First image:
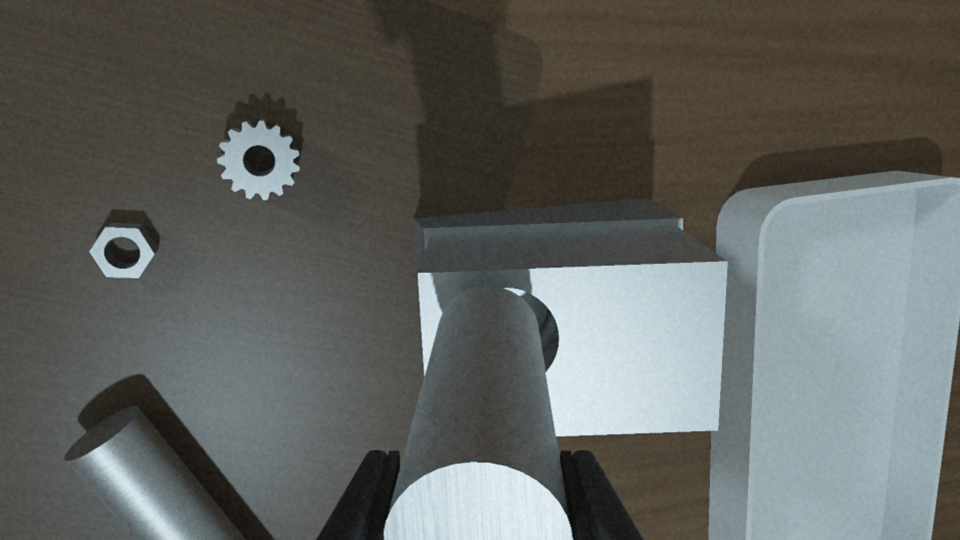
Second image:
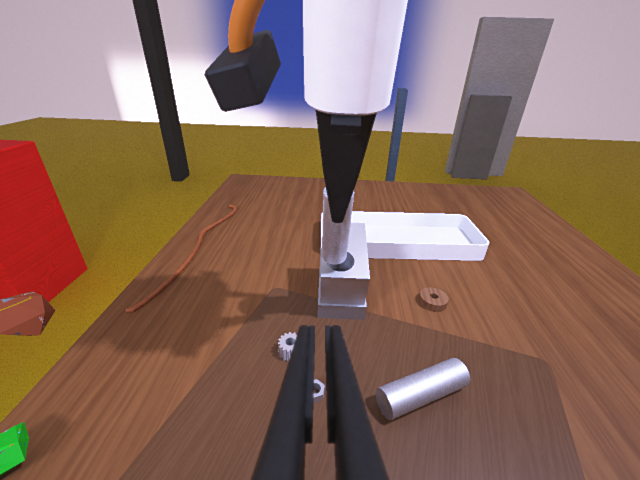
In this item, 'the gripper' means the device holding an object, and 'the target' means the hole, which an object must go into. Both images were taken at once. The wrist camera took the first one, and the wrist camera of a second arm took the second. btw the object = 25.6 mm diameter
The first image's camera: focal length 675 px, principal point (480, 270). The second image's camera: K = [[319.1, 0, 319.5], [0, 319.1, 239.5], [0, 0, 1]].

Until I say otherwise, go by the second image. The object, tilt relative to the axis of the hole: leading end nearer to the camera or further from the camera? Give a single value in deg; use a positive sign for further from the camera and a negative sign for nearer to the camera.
2

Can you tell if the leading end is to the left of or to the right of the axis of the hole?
left

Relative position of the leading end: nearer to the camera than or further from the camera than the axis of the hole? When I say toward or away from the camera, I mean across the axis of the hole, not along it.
nearer

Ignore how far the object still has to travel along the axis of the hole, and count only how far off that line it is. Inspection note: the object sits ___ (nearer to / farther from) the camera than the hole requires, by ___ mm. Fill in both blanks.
Nearer to, 5 mm
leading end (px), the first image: (488, 334)
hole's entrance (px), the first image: (505, 340)
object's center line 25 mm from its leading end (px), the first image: (486, 374)
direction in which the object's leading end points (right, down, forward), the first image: [0.03, -0.26, 0.97]
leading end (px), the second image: (334, 254)
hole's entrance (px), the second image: (340, 260)
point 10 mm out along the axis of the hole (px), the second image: (341, 254)
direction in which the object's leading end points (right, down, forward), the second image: [-0.01, 0.67, 0.74]
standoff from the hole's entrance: 14 mm
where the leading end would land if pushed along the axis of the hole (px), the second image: (333, 263)
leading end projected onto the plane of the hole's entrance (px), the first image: (487, 315)

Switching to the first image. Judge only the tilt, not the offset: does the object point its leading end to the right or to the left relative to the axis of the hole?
right

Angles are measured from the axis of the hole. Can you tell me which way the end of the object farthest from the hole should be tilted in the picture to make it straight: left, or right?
Right
